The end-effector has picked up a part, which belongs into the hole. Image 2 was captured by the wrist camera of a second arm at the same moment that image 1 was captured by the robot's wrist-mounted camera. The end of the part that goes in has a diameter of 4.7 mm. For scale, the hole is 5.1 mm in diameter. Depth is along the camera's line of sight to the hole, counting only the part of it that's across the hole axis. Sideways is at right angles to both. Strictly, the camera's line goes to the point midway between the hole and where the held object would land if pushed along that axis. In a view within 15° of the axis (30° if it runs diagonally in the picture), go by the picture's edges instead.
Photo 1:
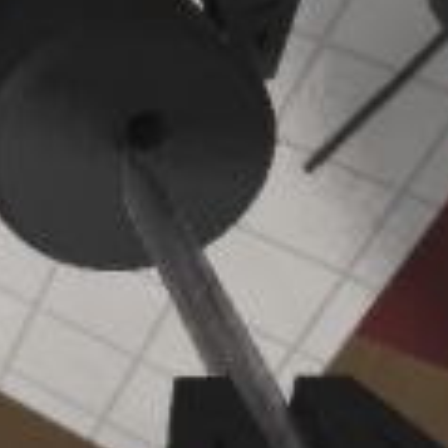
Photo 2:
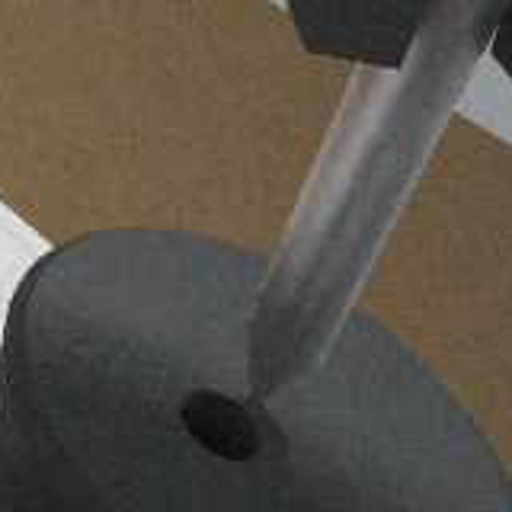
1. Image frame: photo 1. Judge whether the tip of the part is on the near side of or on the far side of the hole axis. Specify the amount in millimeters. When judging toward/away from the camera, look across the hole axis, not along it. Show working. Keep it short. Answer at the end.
Photo 1: leading end at (124, 154), hole at (148, 130)
Photo 2: leading end at (254, 399), hole at (219, 423)
Let g be the gap along the axis, d the offset away from photo 1's camera, and s the offset to the right in photo 1
s ≈ -3.6 mm
In photo 1 it looks 1.0 mm out along the axis: 0.63 g + 0.77 d + 0.02 s = 1.0
In photo 2 it looks 1.4 mm across the axis (right is positive): -0.76 d - 0.65 s = 1.4
Solving: g = 0.2 mm, d = 1.2 mm
Final answer: Far side, 1.2 mm
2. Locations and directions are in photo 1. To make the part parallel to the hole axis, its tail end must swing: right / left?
Right
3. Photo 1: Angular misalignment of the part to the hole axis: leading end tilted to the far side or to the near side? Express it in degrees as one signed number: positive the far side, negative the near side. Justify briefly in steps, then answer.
Leading end at (124, 154)
30 mm back along its center line: (243, 382)
If it were straight, that would be at (258, 385)
The difference has a component of 8.1 px to the near side
At about 10.01 px/mm, that's 8.1 / 10.01 = 0.8 mm
Its tail end leans asin(0.8 / 30) = 2° that way, so its leading end points to the far side
Final answer: 2
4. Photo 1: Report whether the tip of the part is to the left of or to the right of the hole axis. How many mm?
Left, 3.6 mm
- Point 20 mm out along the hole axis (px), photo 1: (233, 263)
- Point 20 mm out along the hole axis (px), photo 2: (292, 223)
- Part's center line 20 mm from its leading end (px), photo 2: (347, 205)
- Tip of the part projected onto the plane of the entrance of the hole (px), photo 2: (254, 400)
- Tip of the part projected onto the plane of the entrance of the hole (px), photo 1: (124, 153)
